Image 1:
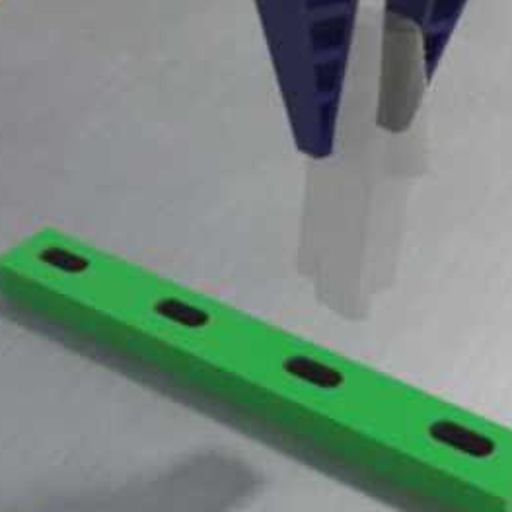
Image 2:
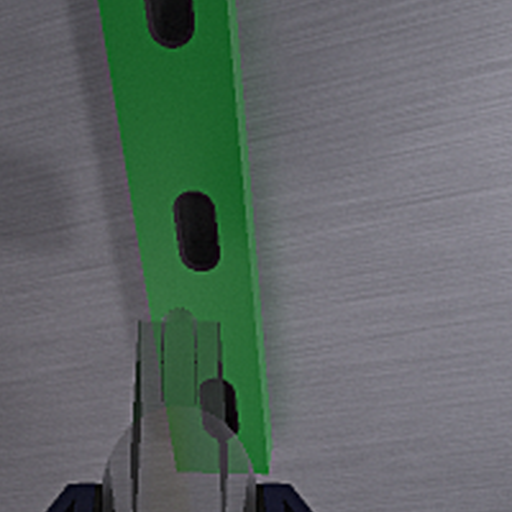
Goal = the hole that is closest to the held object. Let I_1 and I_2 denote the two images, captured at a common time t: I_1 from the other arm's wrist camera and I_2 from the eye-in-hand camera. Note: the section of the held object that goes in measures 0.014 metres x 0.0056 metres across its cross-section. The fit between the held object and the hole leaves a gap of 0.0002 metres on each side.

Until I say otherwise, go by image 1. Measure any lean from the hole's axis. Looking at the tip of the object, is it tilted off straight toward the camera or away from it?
Toward
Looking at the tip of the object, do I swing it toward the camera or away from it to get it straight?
Away
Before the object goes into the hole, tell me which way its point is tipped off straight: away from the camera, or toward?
Toward
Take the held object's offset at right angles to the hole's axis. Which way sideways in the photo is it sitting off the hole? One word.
right
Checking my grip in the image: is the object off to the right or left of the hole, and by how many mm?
Right, 6.5 mm
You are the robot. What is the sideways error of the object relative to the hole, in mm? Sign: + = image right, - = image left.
+6.5 mm
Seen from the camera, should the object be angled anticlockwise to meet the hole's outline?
Yes
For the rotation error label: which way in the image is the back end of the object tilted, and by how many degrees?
Right, 6°
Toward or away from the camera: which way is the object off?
Toward the camera
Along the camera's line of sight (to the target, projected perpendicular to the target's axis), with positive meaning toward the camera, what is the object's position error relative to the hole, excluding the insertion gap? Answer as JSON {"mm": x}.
{"mm": 5.3}
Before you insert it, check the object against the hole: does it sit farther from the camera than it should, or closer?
Closer
